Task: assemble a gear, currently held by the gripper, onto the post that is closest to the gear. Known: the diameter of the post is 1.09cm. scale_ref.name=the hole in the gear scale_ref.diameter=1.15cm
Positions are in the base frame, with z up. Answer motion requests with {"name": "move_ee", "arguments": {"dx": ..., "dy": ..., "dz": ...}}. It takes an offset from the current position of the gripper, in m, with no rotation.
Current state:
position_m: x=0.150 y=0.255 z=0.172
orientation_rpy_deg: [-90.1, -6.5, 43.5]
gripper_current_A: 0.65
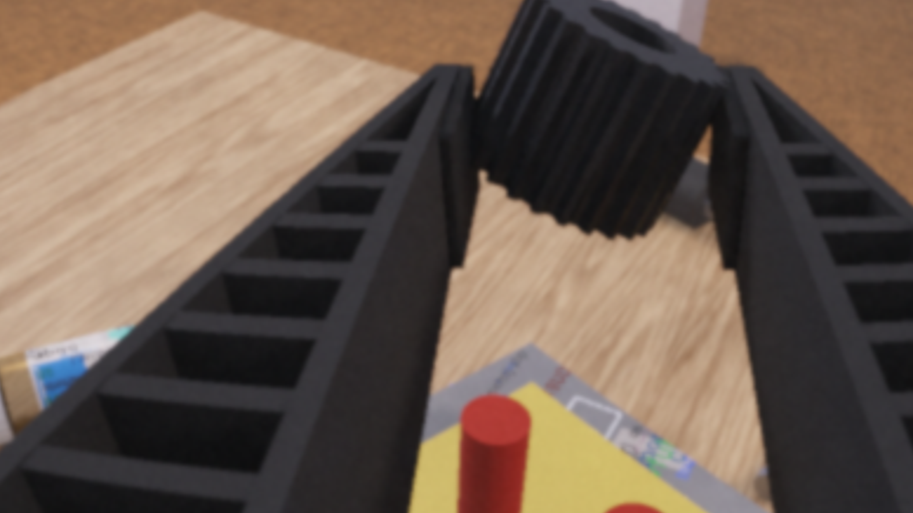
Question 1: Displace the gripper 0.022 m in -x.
{"name": "move_ee", "arguments": {"dx": -0.022, "dy": 0.000, "dz": 0.000}}
